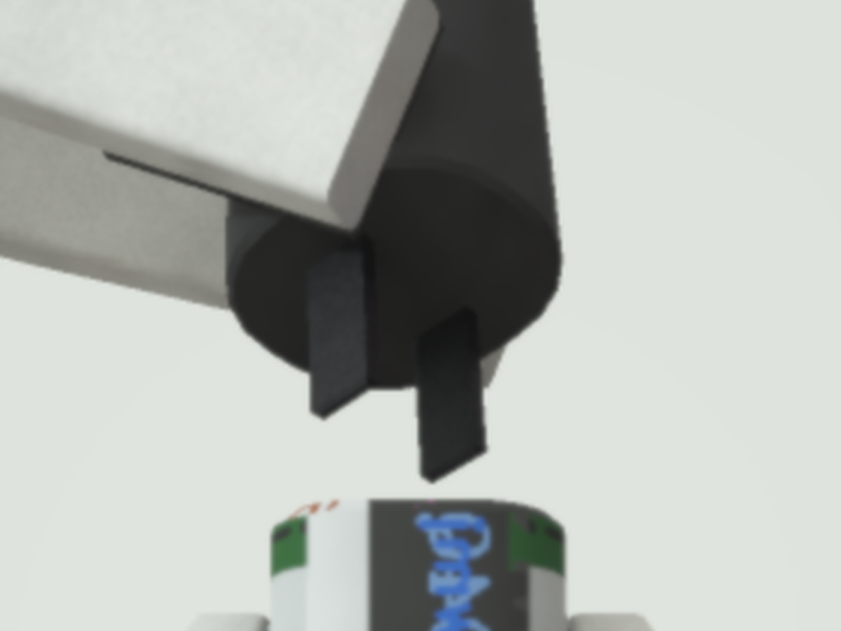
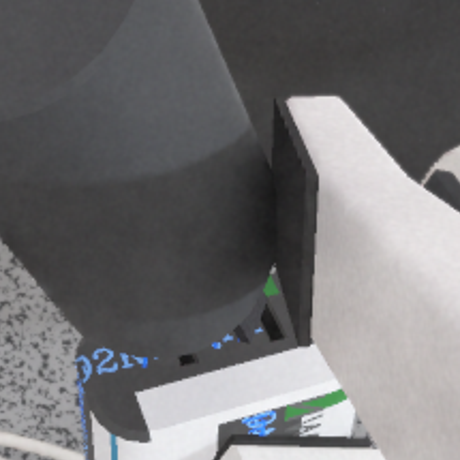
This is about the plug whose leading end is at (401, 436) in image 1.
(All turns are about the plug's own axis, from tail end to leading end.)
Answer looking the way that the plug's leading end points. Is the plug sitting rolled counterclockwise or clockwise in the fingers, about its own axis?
clockwise
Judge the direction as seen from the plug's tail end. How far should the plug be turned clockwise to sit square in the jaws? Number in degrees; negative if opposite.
-24.4
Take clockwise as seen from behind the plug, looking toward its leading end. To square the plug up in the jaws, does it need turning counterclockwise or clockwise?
counterclockwise
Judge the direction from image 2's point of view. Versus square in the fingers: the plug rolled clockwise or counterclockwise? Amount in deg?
clockwise, 24.4°
